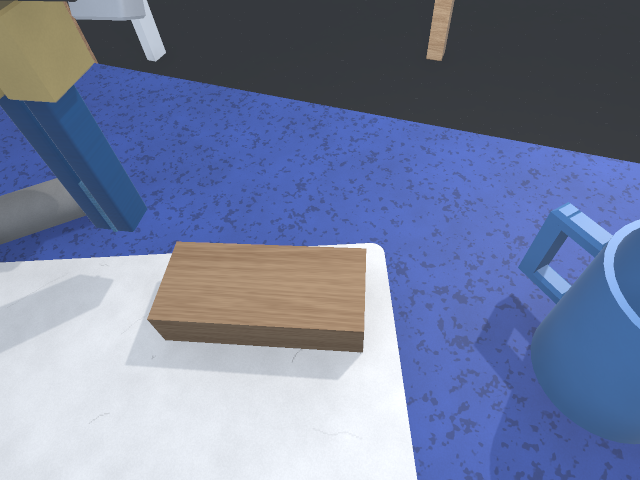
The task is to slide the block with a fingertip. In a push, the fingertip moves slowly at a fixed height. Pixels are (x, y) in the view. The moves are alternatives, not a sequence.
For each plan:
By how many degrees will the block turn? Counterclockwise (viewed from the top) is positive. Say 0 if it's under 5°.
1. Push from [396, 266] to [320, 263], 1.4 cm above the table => 10
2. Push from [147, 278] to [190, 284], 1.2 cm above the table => 0
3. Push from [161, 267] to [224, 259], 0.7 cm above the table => -16
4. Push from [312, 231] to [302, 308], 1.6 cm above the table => -35
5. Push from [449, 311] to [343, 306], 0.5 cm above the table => 0
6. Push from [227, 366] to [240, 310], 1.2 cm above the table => -12
